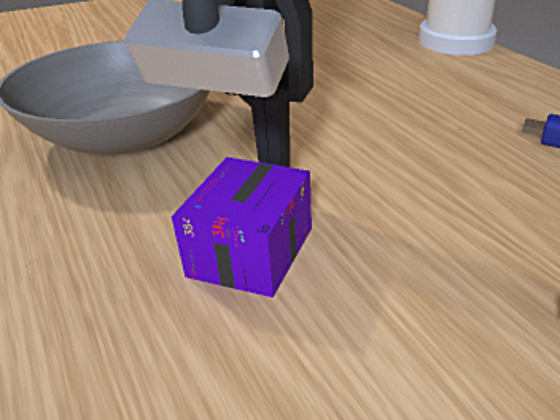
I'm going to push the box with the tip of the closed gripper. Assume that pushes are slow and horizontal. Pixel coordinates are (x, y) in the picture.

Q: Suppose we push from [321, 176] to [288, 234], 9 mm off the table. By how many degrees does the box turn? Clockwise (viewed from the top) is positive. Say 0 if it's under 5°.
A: 20
